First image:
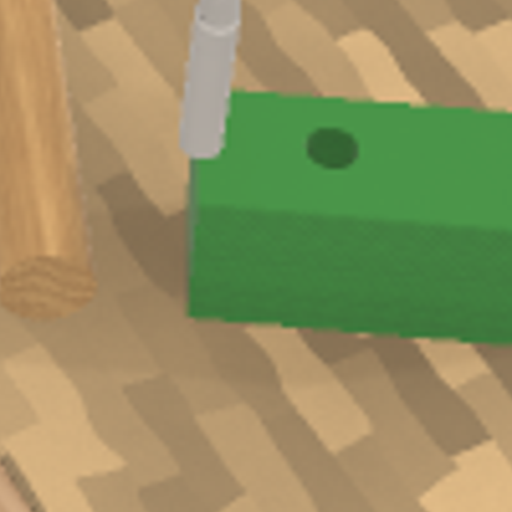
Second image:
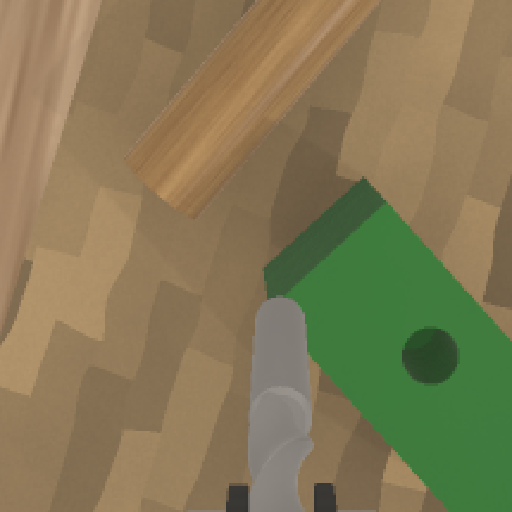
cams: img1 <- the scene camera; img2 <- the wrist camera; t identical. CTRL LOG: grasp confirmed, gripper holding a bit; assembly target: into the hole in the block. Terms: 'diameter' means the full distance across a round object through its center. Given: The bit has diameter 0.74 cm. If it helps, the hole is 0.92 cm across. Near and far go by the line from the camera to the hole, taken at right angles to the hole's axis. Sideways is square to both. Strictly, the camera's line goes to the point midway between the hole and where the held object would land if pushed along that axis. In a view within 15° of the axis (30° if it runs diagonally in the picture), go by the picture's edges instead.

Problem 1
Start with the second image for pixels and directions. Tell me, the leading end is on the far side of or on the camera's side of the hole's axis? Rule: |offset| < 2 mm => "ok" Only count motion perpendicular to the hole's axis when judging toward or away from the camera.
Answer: camera's side

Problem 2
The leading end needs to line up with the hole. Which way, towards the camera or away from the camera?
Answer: away

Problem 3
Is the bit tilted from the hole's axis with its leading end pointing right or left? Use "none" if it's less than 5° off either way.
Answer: none

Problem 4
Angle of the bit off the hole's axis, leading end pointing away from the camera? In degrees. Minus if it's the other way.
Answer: -2

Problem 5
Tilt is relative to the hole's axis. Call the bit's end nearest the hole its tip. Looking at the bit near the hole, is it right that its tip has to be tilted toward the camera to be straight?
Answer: No
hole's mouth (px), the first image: (332, 148)
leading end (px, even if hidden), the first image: (199, 143)
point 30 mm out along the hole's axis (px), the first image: (347, 31)
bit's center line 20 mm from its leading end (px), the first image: (209, 71)
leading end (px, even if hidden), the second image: (280, 319)
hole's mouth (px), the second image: (430, 356)
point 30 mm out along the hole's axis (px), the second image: (471, 422)
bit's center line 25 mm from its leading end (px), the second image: (280, 384)
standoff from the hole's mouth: 13 mm
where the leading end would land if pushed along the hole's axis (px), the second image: (276, 298)
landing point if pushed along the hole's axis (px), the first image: (195, 193)
